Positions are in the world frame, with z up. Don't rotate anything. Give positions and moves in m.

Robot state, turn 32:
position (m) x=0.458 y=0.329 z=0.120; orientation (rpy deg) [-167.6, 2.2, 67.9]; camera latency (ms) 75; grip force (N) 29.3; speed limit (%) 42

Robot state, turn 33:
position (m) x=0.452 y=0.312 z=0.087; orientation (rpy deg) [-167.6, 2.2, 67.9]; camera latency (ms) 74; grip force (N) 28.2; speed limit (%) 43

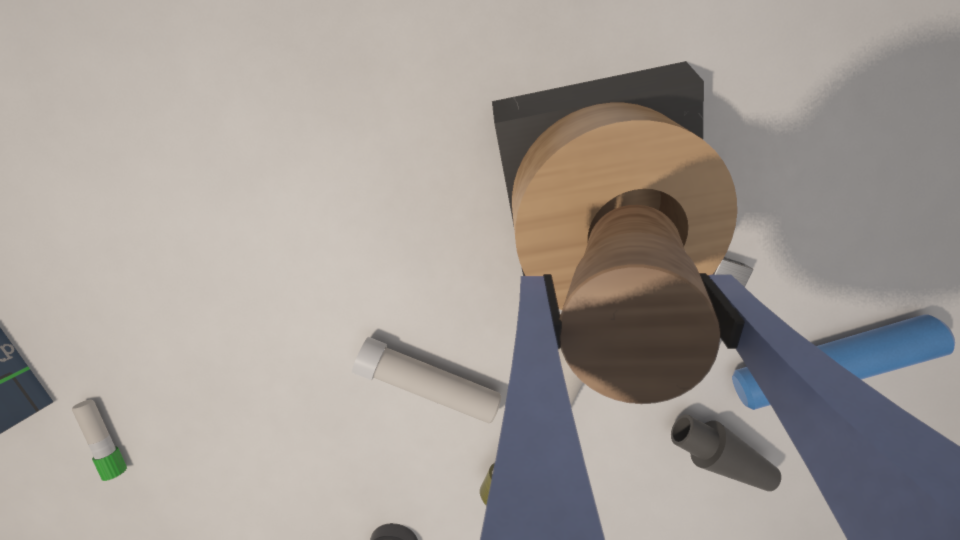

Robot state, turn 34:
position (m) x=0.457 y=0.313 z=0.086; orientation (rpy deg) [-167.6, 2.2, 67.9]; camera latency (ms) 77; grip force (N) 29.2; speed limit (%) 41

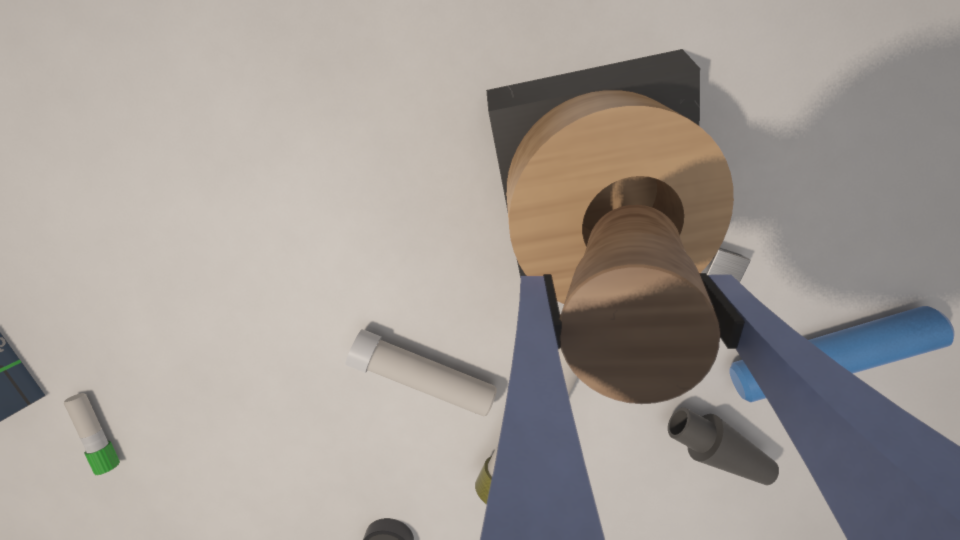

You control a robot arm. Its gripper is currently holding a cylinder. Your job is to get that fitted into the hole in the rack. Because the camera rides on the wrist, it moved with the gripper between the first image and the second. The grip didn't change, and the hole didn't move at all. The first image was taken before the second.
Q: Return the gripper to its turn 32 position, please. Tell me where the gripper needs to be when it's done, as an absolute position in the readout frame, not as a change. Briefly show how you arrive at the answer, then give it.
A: Now at x=0.457 y=0.313 z=0.086
Move by x=0.001 y=0.016 z=0.034
x: 0.457 + 0.001 = 0.458
y: 0.313 + 0.016 = 0.329
z: 0.086 + 0.034 = 0.120
=> x=0.458 y=0.329 z=0.120
